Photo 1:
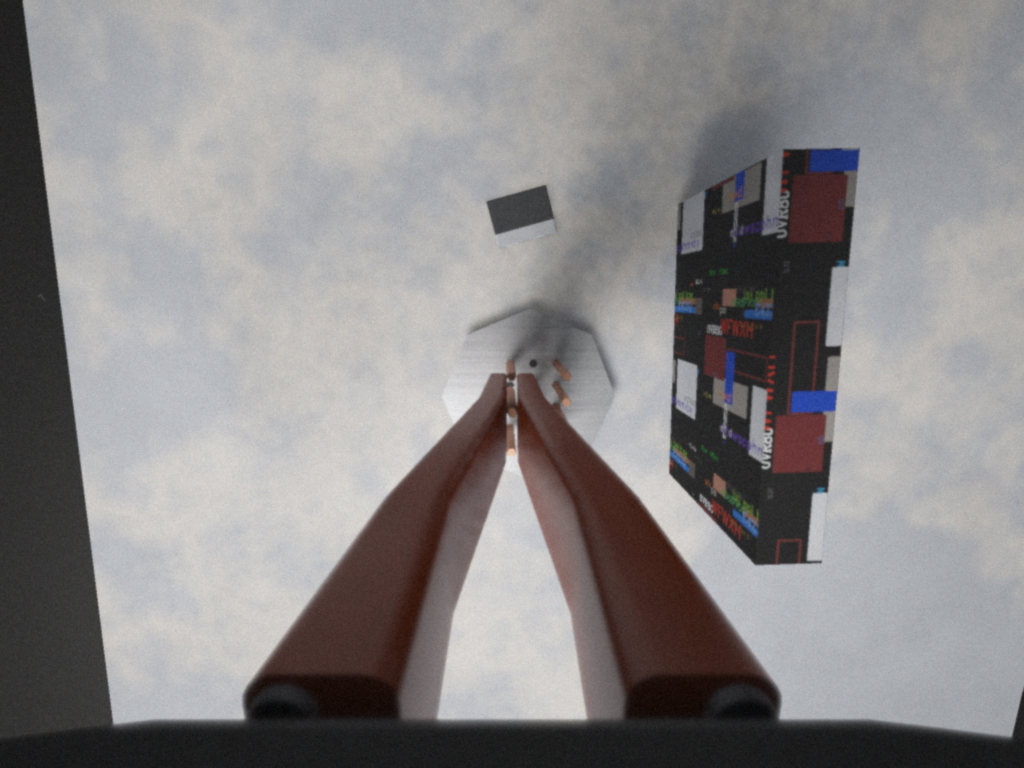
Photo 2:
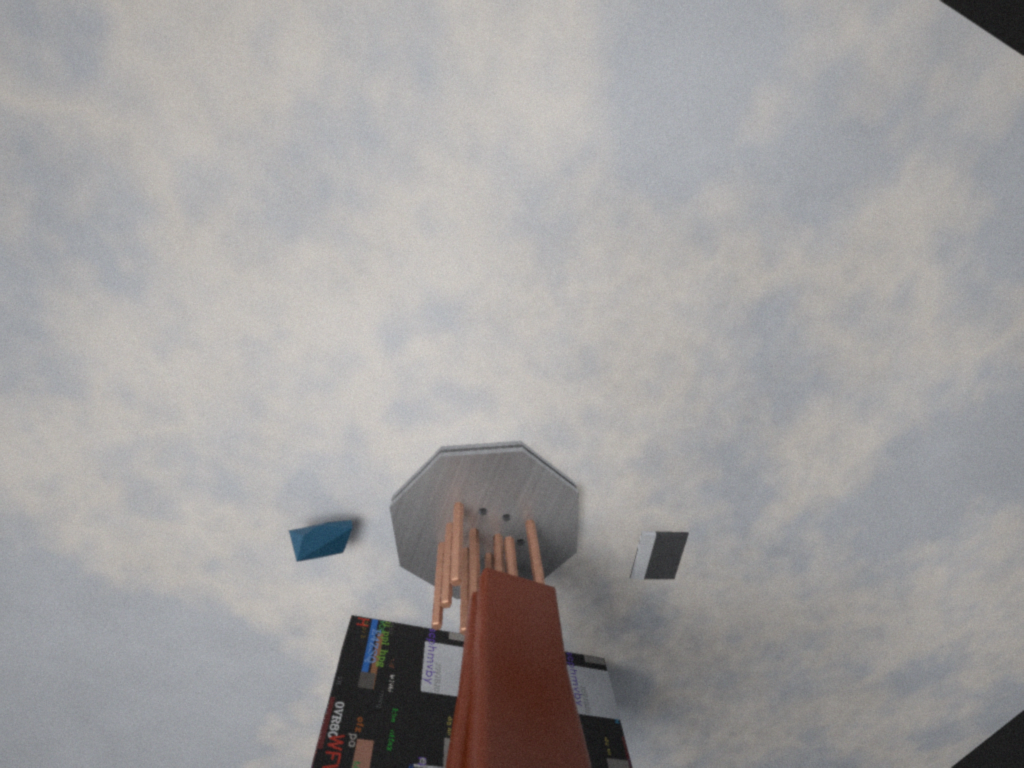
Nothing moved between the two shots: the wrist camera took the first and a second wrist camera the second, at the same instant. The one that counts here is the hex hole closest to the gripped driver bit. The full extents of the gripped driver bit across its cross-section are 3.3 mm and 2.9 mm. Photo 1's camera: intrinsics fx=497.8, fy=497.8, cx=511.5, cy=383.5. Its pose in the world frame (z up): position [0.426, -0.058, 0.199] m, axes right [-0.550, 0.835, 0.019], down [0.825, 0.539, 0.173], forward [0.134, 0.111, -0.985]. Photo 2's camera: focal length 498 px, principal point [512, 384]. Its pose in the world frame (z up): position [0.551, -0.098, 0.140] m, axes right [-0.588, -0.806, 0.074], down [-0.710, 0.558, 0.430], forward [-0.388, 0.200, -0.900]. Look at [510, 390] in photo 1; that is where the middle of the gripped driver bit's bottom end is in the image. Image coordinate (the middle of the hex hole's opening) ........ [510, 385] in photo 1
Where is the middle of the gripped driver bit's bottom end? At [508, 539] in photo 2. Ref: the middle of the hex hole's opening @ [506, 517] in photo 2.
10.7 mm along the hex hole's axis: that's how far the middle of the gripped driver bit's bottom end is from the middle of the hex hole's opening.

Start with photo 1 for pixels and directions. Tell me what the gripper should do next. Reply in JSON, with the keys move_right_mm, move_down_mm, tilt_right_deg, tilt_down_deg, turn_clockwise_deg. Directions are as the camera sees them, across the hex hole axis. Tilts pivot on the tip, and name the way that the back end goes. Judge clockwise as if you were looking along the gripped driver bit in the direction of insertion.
{"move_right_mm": 0.1, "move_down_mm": 0.0, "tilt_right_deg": 0, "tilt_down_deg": 0, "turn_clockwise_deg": 0}
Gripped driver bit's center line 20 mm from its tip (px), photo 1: [511, 401]
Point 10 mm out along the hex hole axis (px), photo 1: [510, 389]
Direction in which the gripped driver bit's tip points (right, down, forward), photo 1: [-0.02, -0.17, 0.98]
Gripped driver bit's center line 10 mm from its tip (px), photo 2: [511, 562]
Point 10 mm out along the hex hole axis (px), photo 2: [508, 538]
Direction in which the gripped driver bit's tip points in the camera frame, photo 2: [-0.07, -0.43, 0.90]
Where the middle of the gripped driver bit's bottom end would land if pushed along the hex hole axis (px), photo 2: [506, 517]
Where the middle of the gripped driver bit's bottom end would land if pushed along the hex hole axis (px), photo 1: [509, 385]
